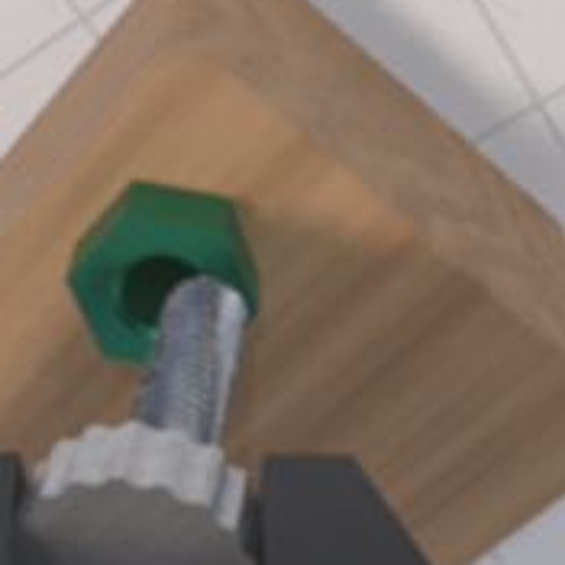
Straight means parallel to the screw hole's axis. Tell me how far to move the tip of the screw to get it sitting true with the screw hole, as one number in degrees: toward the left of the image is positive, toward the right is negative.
6°

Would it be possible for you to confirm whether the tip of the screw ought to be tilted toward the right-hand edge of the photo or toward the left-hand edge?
It ought to be tilted toward the left-hand edge.

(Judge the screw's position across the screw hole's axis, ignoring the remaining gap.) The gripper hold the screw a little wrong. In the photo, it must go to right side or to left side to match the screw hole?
Left side

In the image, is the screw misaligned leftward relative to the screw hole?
No

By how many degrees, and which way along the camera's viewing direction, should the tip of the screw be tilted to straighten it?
3° away from the camera

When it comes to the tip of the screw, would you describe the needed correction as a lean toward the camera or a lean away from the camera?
Away

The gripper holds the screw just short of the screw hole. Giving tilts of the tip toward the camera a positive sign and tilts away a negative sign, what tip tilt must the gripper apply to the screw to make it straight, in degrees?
-3°
